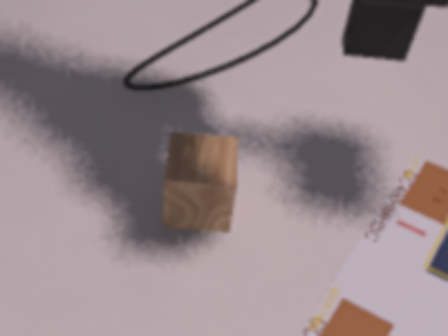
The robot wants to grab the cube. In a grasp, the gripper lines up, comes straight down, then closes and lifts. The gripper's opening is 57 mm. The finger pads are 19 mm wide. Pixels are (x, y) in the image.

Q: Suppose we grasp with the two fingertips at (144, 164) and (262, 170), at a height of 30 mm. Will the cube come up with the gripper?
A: Yes
